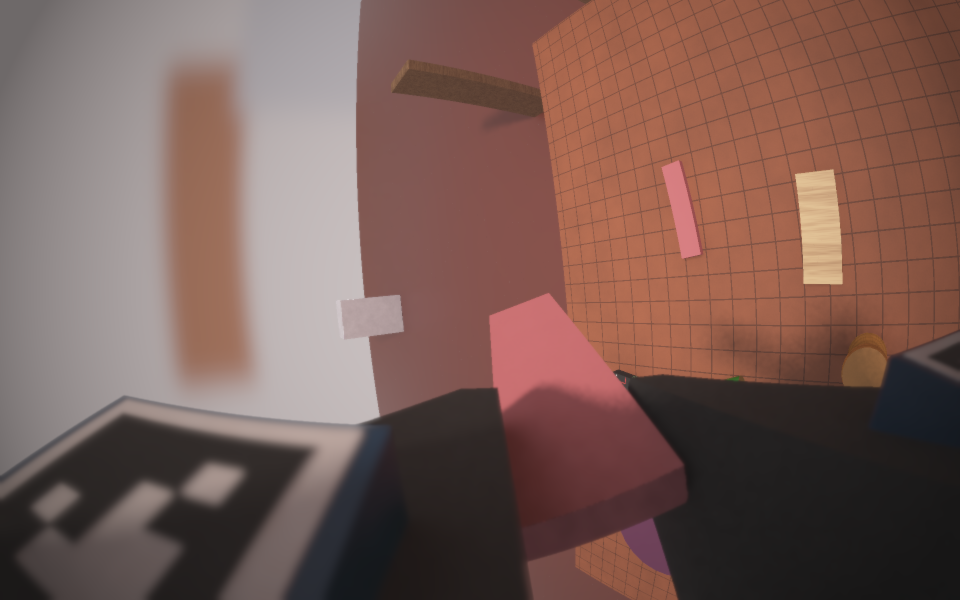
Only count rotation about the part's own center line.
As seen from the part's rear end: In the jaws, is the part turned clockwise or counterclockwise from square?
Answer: Counterclockwise
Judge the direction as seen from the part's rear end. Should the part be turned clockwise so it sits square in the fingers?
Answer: Yes
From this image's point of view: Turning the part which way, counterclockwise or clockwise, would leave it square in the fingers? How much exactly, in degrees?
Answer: 19.2 degrees clockwise
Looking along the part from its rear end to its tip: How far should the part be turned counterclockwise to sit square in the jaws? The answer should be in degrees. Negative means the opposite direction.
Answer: -19.2
